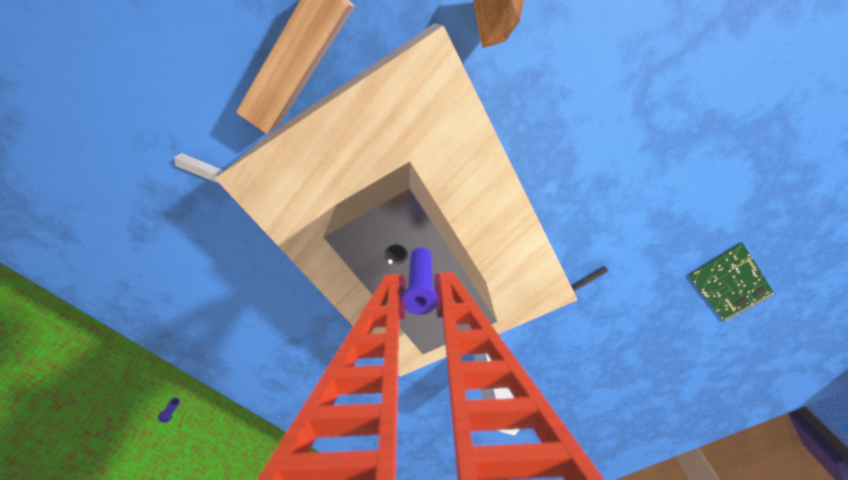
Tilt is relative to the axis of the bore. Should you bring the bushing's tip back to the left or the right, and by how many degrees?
The left, 2°

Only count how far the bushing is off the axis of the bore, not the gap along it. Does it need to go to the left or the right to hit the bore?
left

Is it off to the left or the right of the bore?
right

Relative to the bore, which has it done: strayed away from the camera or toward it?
toward

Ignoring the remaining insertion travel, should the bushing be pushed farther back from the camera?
Yes.
